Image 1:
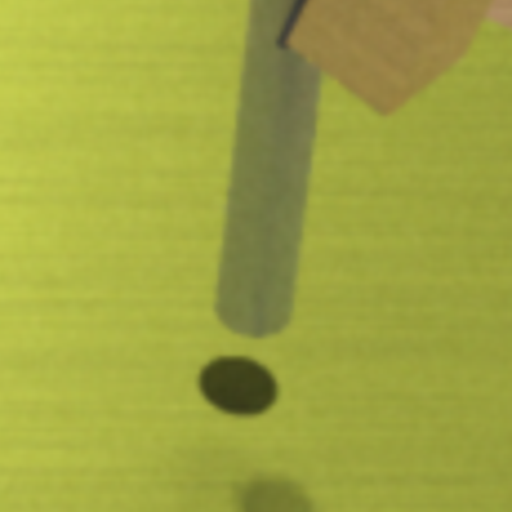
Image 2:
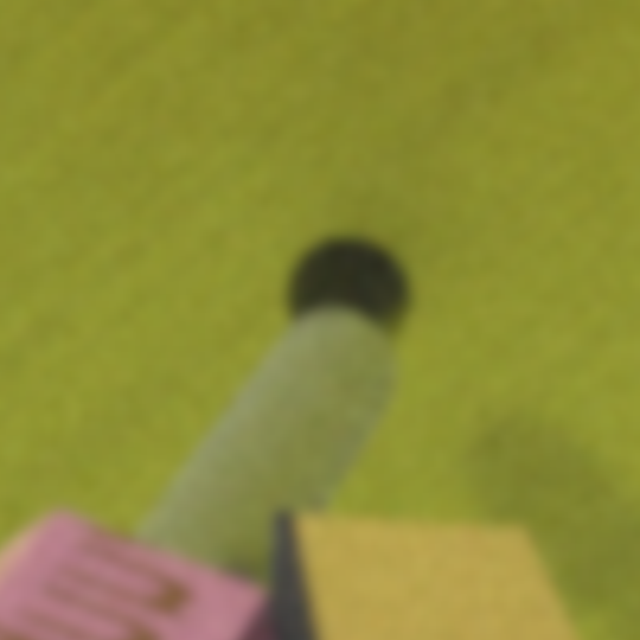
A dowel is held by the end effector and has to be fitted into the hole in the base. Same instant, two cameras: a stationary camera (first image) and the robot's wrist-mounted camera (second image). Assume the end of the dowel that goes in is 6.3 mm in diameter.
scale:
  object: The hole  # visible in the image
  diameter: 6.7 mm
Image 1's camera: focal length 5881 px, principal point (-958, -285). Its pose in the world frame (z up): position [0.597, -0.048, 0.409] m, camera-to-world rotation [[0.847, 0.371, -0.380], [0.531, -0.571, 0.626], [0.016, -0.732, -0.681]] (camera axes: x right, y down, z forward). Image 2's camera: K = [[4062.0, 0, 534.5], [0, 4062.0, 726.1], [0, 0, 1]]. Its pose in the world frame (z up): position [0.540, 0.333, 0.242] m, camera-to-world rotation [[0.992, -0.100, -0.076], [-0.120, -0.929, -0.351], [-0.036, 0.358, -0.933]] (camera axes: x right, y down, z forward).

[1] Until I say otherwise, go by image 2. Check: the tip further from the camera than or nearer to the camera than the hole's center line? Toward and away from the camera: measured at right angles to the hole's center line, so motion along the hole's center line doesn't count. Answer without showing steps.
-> Further

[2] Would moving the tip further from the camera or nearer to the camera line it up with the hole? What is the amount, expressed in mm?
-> 1 mm nearer
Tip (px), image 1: (253, 310)
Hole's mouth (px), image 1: (238, 385)
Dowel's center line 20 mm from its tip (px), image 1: (275, 131)
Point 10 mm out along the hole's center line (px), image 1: (256, 306)
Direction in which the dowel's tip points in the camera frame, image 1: [0.04, 0.78, 0.62]
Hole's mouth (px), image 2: (348, 297)
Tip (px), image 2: (336, 371)
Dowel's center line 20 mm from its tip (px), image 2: (260, 482)
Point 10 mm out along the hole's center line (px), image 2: (333, 348)
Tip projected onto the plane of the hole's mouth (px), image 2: (352, 316)
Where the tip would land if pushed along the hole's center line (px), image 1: (233, 394)

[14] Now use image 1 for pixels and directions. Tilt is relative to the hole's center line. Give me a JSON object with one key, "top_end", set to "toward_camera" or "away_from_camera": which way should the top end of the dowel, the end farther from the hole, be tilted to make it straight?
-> {"top_end": "toward_camera"}

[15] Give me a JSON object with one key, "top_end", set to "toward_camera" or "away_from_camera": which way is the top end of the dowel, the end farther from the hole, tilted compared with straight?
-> {"top_end": "away_from_camera"}
